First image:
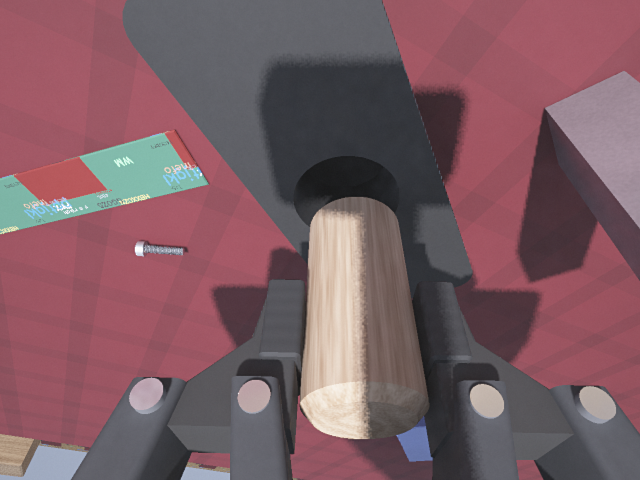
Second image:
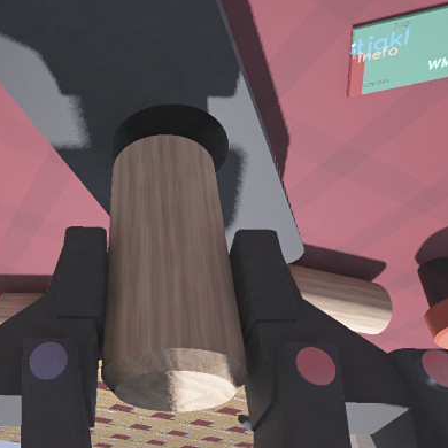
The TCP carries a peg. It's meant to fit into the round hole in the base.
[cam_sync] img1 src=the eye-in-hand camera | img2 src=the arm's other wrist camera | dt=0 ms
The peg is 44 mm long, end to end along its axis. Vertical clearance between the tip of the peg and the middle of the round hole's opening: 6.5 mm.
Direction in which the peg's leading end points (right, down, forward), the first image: [0.02, -0.72, 0.69]
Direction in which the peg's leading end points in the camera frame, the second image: [0.02, -0.73, 0.69]

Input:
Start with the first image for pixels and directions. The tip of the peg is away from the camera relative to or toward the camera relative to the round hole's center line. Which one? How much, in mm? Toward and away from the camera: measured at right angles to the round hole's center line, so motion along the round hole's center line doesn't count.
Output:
Away, 2 mm
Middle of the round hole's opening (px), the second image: [168, 151]
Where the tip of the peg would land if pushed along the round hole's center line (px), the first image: [352, 206]
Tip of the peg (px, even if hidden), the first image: [353, 224]
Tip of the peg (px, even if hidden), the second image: [162, 166]
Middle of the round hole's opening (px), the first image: [346, 200]
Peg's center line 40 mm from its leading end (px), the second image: [172, 361]
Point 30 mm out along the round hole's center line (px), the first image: [350, 303]
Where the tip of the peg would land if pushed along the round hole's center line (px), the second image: [161, 145]

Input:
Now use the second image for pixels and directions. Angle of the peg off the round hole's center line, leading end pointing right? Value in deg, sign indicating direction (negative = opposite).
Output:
0
